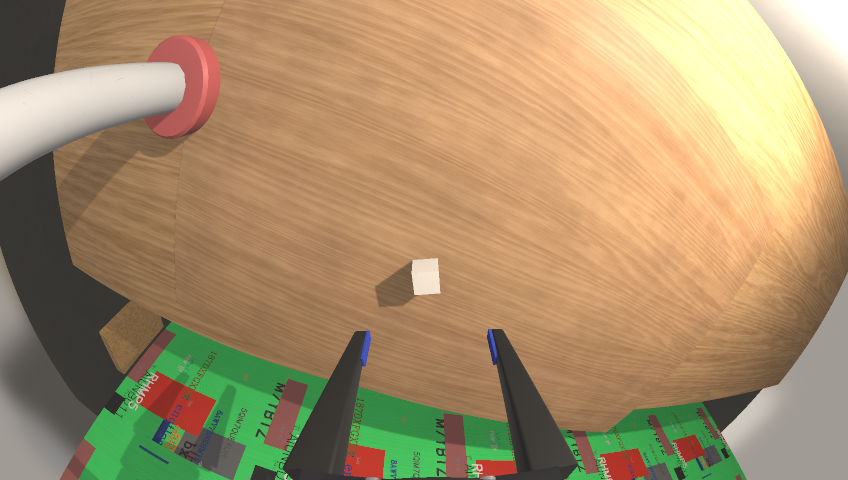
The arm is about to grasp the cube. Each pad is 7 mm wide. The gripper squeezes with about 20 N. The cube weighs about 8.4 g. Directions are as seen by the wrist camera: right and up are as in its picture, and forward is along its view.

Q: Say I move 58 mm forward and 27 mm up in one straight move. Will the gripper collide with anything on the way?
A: No

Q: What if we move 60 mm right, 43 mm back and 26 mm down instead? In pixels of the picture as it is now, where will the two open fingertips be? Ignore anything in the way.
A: (491, 414) and (614, 395)

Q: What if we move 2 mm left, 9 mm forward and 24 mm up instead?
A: (369, 289) and (482, 287)

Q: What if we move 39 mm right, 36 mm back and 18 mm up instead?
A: (445, 321) and (583, 312)

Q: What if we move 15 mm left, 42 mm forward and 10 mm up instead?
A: (358, 302) and (453, 301)
